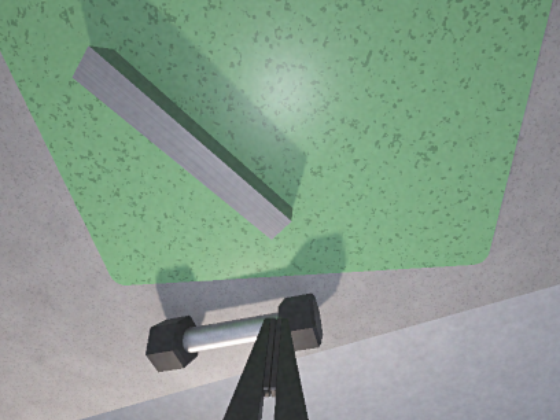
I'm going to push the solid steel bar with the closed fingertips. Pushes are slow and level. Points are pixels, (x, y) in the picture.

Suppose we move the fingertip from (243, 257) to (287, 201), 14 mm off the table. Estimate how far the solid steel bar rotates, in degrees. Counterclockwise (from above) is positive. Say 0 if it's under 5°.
18
